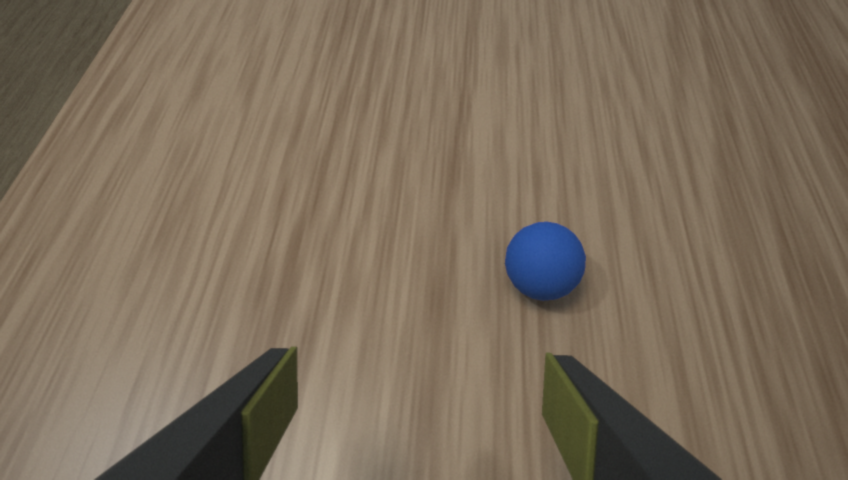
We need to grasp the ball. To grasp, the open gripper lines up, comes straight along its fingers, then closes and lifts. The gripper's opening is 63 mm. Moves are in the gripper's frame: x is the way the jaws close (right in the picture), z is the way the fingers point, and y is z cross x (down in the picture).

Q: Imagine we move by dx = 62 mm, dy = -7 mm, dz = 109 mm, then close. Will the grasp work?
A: Yes.

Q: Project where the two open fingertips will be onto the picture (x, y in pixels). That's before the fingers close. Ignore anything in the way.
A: (487, 271) and (621, 274)

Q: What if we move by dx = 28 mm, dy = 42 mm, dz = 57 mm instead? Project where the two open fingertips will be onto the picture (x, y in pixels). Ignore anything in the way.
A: (410, 423) and (576, 427)

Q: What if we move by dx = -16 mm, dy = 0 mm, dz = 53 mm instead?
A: (291, 316) and (465, 320)
